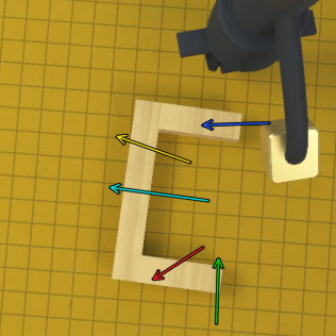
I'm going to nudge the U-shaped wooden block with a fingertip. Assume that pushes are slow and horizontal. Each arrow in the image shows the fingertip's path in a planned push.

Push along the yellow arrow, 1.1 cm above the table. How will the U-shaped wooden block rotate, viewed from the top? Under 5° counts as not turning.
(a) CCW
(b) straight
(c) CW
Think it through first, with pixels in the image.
The push goes from (190, 162) to (117, 136).
In the image, it goes mostly left.
The center of mass is at (161, 194).
The push's line passes above the center of mass.
Pushing left, above the center of mass, turns it counterclockwise.
Answer: a
